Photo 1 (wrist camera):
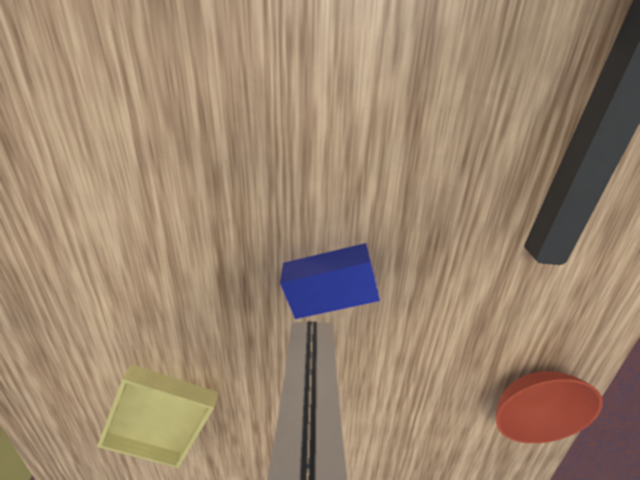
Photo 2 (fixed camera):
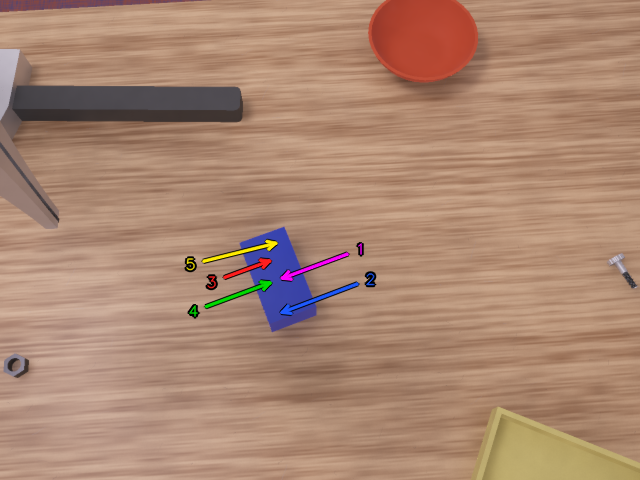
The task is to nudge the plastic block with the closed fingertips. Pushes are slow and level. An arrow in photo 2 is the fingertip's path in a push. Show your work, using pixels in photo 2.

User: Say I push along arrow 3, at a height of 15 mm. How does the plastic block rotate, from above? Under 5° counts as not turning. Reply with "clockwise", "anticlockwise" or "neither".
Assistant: Center of mass: (278, 279)
Path: (224, 277) to (269, 261)
Looking along the push, its line passes 17 mm left of the center of mass.
Pushing on the left turns it clockwise.
Answer: clockwise
